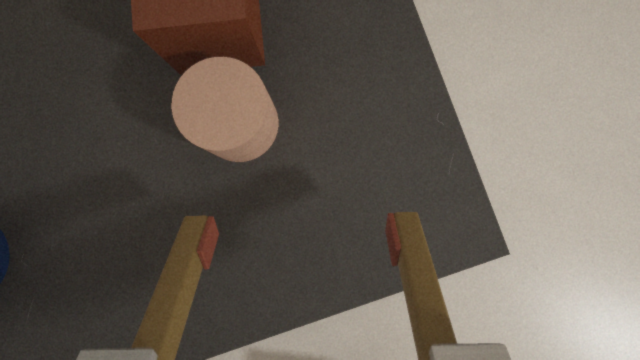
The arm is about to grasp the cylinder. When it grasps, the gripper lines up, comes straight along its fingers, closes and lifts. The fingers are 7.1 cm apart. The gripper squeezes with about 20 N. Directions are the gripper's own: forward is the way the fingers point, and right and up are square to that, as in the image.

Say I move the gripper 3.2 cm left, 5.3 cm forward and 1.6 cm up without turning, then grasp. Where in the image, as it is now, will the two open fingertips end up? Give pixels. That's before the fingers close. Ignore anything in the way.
[169, 126] and [309, 123]

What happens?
It's held firmly, and lifts cleanly.
